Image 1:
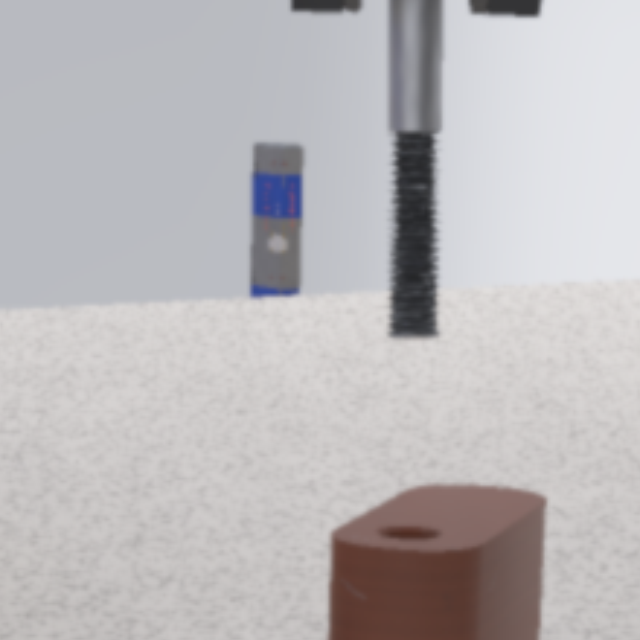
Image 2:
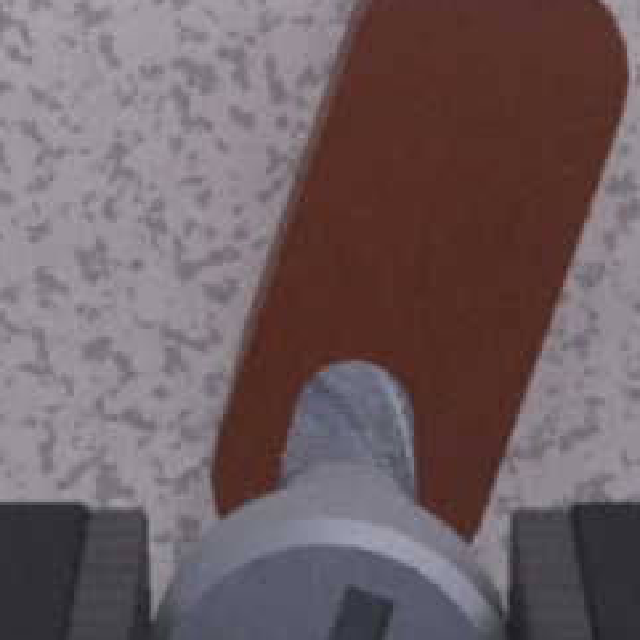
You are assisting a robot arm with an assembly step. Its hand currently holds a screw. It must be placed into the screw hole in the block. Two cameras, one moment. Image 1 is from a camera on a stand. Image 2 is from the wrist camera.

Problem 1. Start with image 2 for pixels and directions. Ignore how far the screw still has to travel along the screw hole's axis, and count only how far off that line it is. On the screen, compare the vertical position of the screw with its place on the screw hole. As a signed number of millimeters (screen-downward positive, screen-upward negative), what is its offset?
-9.2 mm
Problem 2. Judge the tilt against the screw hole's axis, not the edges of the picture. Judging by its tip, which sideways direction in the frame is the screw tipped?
Right
